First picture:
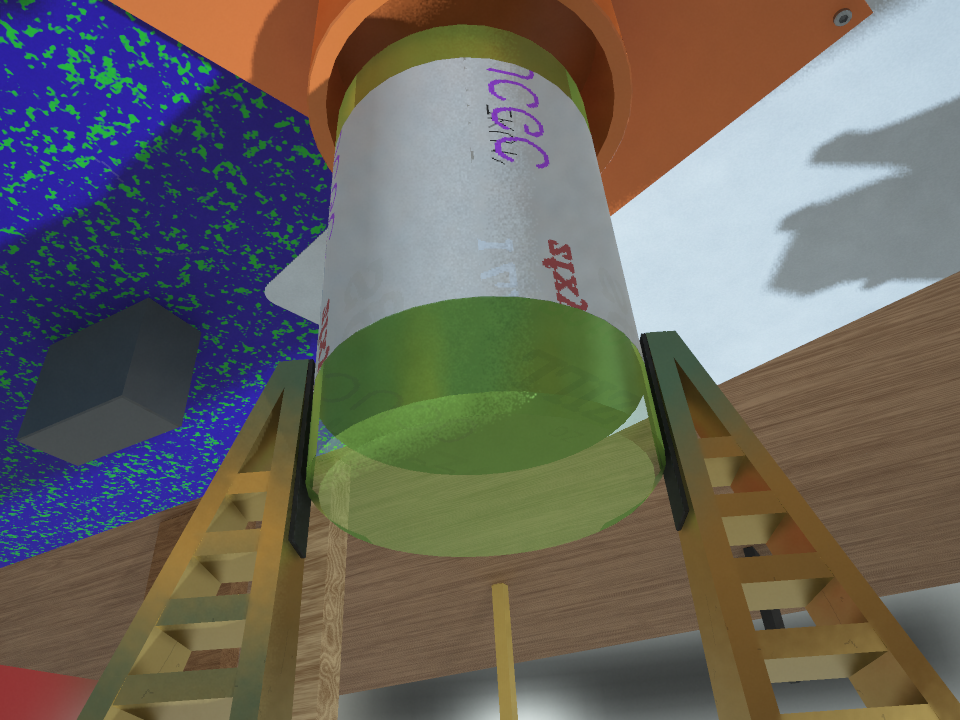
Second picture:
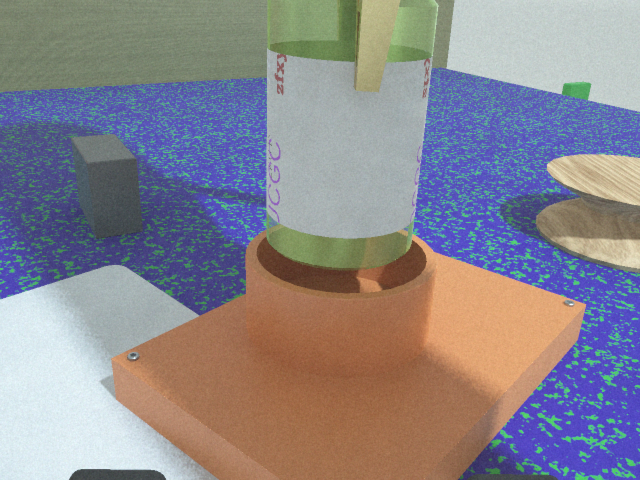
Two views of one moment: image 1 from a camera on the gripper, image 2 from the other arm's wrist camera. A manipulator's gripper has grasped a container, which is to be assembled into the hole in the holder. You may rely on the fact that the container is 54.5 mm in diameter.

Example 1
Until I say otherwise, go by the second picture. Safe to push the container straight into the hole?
Yes. It's lined up and straight, so guide it straight in.
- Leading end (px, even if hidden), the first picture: (462, 137)
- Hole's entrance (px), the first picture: (471, 121)
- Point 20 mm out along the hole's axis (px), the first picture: (475, 181)
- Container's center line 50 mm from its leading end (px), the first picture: (474, 312)
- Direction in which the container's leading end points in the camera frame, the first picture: [-0.06, -0.82, 0.57]
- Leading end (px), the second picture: (338, 239)
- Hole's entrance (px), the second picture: (341, 252)
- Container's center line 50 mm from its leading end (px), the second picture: (346, 107)
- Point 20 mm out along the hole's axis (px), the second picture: (344, 202)
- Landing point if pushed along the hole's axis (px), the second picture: (338, 249)
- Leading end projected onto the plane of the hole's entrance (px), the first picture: (461, 126)
